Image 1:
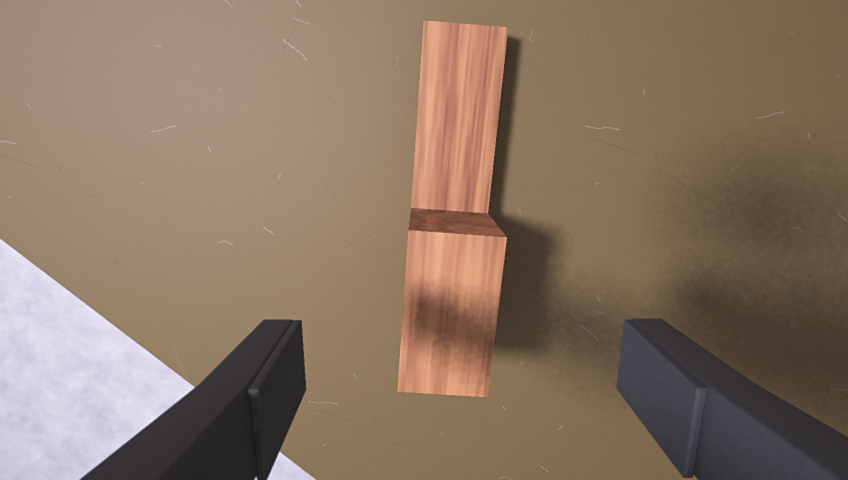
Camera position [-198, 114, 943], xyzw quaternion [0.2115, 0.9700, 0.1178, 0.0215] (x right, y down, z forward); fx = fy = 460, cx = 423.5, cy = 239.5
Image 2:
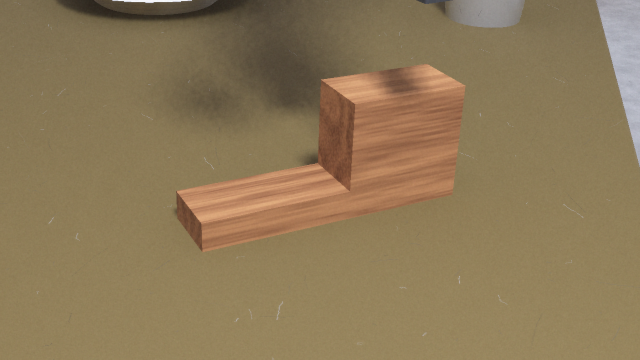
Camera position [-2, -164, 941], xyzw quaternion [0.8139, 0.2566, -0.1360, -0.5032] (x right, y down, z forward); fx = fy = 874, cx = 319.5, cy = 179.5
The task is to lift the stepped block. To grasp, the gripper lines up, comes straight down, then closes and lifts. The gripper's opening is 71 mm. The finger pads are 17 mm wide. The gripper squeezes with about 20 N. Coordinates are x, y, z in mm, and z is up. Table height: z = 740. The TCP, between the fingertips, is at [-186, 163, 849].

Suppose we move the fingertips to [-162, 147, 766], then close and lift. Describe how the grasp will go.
A finger hits the stepped block on the way in.
